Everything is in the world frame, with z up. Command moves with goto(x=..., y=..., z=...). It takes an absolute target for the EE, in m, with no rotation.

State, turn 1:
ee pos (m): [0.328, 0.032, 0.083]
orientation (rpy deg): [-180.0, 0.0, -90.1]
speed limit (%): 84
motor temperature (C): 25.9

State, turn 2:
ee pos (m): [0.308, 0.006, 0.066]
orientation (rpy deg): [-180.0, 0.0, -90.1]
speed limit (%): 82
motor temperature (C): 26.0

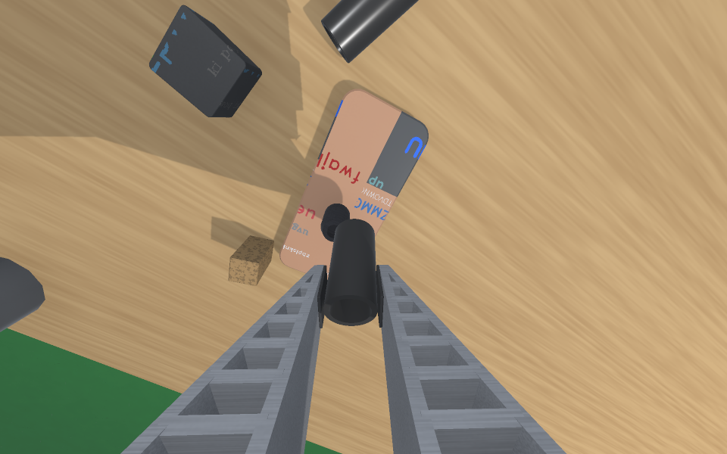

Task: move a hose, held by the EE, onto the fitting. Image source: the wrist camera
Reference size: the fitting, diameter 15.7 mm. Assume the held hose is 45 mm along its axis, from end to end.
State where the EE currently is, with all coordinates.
[0.308, 0.006, 0.066]
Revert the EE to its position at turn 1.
goto(x=0.328, y=0.032, z=0.083)
